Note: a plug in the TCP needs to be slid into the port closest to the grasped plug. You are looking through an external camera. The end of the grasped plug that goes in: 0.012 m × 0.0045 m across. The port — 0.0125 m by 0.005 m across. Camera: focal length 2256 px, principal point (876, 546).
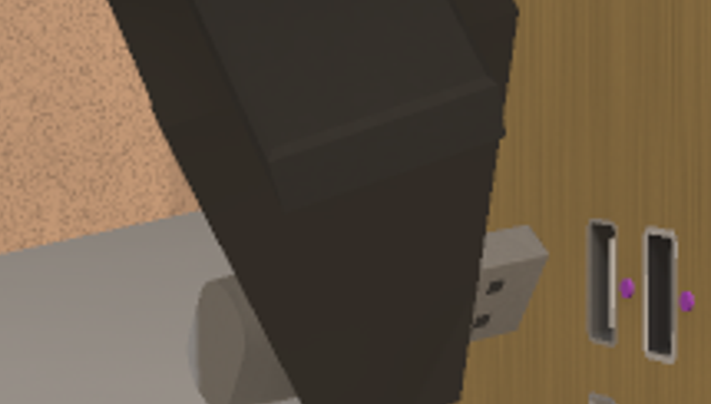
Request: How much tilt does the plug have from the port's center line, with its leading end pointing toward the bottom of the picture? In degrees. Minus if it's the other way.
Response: -8
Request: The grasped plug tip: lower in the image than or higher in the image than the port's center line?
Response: higher
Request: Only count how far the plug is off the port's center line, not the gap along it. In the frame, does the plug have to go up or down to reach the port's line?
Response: It has to go down in the frame.
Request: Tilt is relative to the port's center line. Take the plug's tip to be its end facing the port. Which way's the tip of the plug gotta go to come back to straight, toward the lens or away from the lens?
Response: Toward
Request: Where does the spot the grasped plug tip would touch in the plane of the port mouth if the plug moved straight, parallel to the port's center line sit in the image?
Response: (604, 273)
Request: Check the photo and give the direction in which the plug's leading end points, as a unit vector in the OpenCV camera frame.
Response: [0.73, -0.26, 0.63]
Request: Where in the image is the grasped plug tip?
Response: (523, 278)
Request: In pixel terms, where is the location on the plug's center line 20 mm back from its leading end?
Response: (355, 315)
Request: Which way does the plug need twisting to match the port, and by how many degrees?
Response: Counterclockwise, 41°
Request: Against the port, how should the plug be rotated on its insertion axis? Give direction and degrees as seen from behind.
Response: Anticlockwise 41°
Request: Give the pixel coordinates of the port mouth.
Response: (602, 282)
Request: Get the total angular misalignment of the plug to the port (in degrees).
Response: 9
